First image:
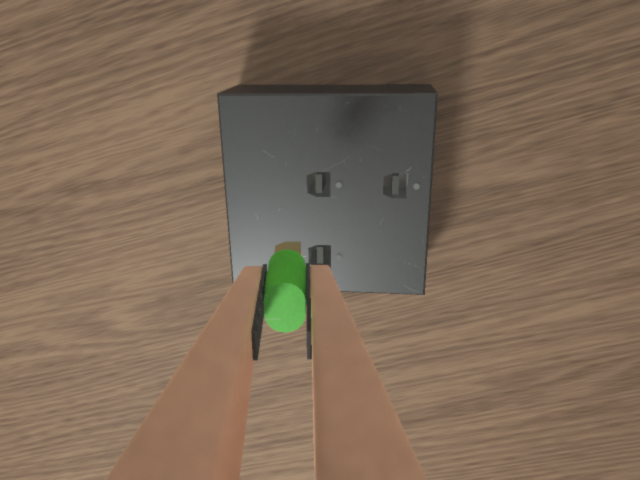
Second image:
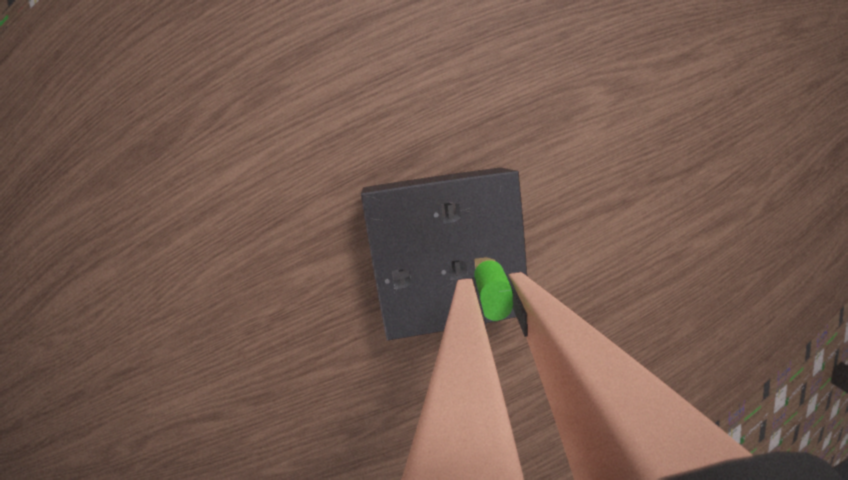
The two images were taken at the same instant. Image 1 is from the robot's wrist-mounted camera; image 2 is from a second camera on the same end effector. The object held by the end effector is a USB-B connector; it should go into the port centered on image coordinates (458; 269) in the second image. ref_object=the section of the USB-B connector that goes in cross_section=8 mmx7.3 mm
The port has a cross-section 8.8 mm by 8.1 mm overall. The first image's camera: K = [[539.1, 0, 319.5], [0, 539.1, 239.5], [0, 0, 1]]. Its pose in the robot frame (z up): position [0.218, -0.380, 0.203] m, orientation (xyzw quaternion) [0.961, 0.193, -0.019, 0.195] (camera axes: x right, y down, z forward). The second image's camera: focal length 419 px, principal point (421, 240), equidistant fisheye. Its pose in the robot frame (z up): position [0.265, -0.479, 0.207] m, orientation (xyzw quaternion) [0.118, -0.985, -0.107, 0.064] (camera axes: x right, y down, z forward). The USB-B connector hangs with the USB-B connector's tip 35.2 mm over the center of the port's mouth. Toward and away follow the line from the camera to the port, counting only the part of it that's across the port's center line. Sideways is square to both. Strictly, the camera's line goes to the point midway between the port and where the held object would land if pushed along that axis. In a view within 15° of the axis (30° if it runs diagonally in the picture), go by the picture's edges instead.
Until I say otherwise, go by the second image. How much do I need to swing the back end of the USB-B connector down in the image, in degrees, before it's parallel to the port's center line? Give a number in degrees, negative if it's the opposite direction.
-1

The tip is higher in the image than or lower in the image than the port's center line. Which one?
Higher

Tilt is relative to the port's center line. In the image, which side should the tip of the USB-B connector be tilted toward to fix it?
Left

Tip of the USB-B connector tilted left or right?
Right

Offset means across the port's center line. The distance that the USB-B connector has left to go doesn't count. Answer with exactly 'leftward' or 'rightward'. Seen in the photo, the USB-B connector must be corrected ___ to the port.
leftward

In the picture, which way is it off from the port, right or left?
right

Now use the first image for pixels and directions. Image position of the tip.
(288, 254)

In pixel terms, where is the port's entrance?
(318, 184)

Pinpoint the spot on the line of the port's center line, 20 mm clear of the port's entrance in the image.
(310, 202)

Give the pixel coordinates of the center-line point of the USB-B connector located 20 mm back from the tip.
(286, 285)

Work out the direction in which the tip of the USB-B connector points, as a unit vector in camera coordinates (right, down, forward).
[-0.03, -0.37, 0.93]

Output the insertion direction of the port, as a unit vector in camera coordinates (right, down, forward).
[0.11, -0.37, 0.92]

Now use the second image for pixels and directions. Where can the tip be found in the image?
(485, 267)

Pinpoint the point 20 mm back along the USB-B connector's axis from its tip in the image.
(491, 286)

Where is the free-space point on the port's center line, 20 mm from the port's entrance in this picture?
(467, 283)

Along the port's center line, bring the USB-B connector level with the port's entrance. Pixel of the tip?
(465, 245)

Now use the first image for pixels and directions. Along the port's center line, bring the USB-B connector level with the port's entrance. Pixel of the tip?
(305, 214)
